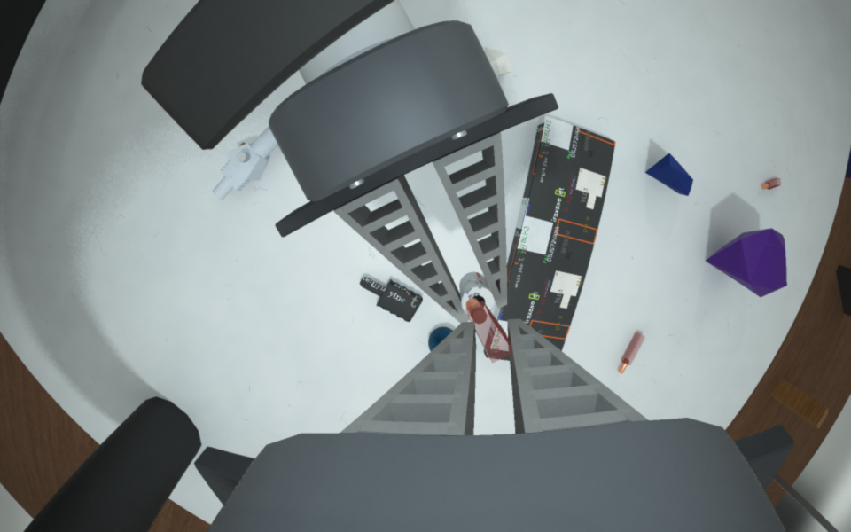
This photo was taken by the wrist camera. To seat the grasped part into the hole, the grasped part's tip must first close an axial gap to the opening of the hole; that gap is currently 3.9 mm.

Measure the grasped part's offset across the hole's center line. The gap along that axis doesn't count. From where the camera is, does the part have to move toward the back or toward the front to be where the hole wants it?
back
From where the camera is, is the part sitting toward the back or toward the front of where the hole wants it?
front
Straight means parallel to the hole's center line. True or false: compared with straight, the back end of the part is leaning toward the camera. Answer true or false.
false
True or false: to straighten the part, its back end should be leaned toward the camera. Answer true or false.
true
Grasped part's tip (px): [472, 304]
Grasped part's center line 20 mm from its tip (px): [485, 325]
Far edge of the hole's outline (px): [479, 309]
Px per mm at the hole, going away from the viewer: 2.5
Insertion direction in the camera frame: [0.05, -0.23, 0.97]
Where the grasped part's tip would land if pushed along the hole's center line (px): [471, 301]
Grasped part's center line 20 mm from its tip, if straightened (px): [476, 325]
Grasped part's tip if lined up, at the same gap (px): [478, 306]
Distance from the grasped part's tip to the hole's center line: 2.5 mm
